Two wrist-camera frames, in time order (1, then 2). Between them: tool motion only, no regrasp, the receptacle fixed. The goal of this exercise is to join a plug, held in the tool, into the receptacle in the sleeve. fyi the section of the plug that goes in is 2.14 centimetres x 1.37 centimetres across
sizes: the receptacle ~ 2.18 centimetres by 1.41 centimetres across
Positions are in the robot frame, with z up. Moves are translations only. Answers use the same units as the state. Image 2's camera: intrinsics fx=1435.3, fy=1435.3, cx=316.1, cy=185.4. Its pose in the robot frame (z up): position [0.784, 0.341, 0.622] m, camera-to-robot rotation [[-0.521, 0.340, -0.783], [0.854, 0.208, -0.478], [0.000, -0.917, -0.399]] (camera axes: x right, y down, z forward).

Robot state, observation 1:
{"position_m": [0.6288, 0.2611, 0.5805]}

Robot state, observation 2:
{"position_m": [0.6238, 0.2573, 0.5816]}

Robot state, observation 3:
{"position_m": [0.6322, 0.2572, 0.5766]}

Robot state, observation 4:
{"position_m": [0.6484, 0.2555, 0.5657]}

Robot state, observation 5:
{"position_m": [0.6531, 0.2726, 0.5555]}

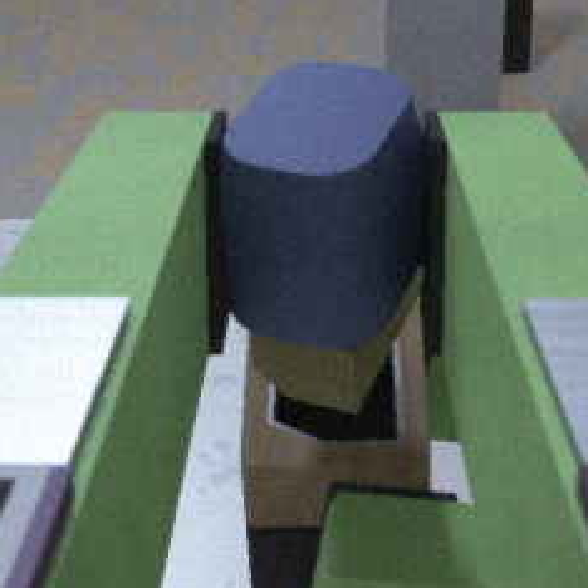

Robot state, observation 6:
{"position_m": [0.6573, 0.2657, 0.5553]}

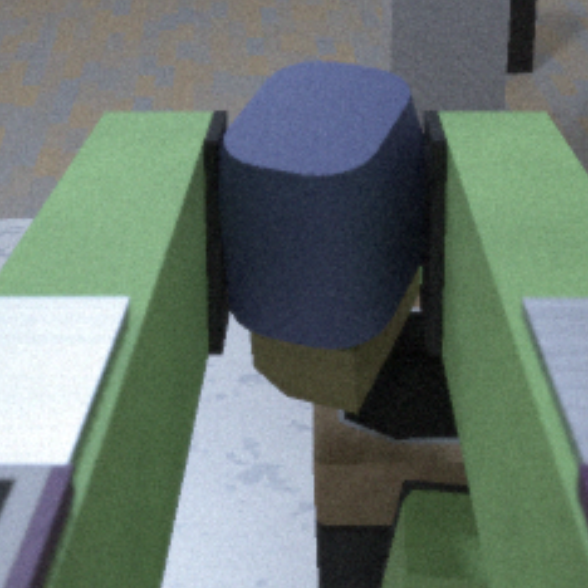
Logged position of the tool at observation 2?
[0.6238, 0.2573, 0.5816]
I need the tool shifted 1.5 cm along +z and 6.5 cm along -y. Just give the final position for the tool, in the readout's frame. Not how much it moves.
[0.6573, 0.2007, 0.5703]
